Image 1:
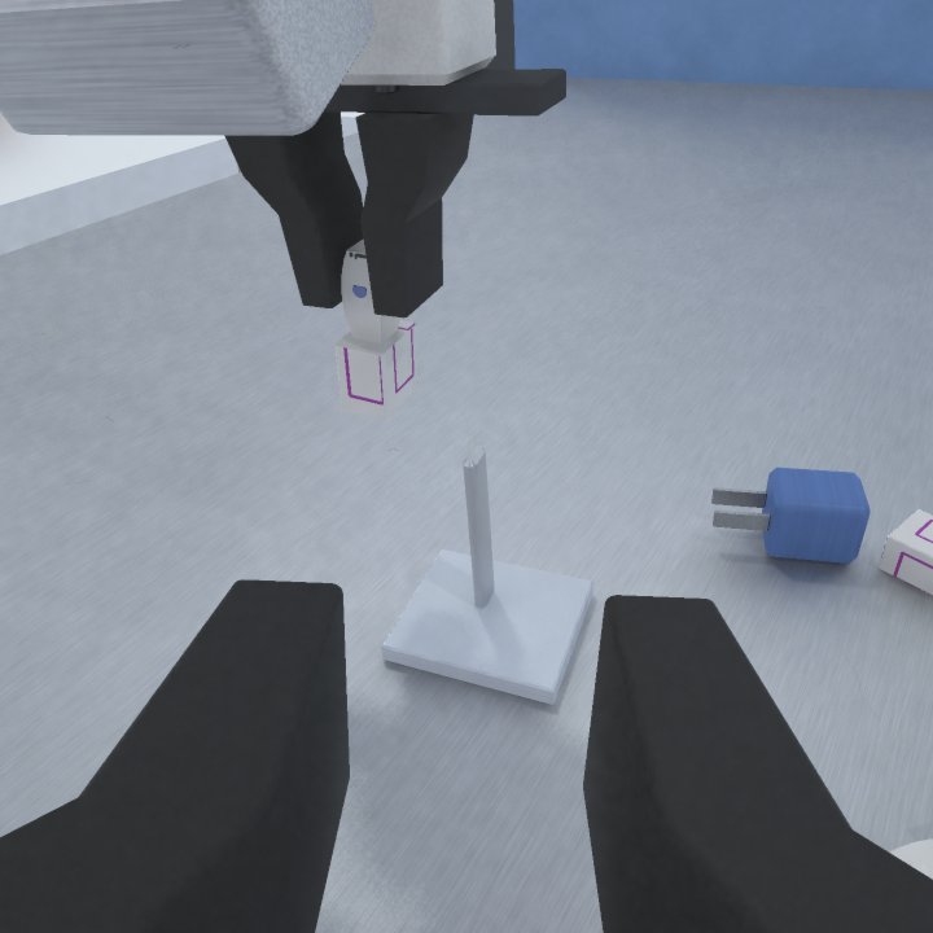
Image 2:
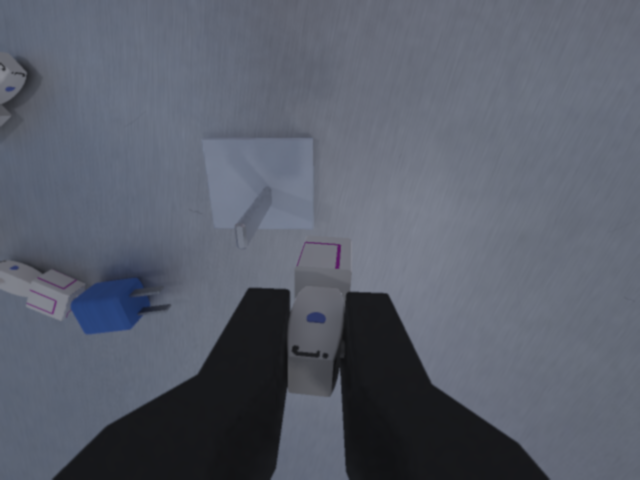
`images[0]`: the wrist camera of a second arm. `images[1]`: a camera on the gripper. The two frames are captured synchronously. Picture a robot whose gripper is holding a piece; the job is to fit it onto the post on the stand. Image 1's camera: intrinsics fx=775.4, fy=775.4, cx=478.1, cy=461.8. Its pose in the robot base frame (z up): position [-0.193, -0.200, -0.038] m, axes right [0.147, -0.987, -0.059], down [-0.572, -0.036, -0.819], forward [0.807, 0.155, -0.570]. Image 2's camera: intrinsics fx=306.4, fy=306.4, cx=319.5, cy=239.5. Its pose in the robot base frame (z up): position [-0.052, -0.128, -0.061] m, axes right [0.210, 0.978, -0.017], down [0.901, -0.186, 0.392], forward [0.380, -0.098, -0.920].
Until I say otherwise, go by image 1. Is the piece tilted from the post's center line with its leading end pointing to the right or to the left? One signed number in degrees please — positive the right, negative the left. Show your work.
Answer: Leading end at (380, 398)
20 mm back along its center line: (376, 335)
If it were straight, that would be at (371, 335)
The difference has a component of 5.1 px to the right
At about 3.67 px/mm, that's 5.1 / 3.67 = 1.4 mm
Its rear end leans asin(1.4 / 20) = 4° that way, so its leading end points to the left
Answer: -4
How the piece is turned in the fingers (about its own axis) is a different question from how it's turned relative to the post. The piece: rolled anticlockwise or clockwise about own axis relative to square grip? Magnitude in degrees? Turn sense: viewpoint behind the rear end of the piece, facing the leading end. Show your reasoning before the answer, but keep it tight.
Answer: Across its leading end, its midline runs from (358, 393) to (403, 403)
Square in the fingers, that would run from (358, 393) to (403, 403)
So it's rolled about 0°
Answer: 0°
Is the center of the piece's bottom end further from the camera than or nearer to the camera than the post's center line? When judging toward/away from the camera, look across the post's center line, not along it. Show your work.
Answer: Image 1: leading end at (380, 398), post at (474, 453)
Image 2: leading end at (327, 265), post at (240, 237)
Let g be the gap along the axis, d the offset away from image 1's camera, and s the offset to the right in image 1
s ≈ -24.4 mm
In image 1 it looks 18.0 mm out along the axis: 0.83 g + 0.56 d + 0.04 s = 18.0
In image 2 it looks 27.9 mm across the axis (right is positive): 0.89 d - 0.46 s = 27.9
Solving: g = 10.2 mm, d = 18.7 mm
Answer: further
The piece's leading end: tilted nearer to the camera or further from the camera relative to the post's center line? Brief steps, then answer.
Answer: If it were straight, the piece would be seen about 61° from end-on
It's seen about 59° from end-on
Its rear end leans 61 - 59 = 2° nearer to the camera, so its leading end points further from the camera
Answer: further
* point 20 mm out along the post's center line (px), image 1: (469, 391)
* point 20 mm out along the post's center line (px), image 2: (222, 264)
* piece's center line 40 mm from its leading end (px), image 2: (313, 357)
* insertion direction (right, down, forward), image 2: [0.02, -0.39, 0.92]
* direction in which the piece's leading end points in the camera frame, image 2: [0.09, -0.39, 0.92]
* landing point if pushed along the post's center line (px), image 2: (327, 252)
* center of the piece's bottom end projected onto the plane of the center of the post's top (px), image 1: (385, 428)
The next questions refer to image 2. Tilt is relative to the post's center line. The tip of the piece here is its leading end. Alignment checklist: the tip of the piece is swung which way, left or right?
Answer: right
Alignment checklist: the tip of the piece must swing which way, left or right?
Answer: left
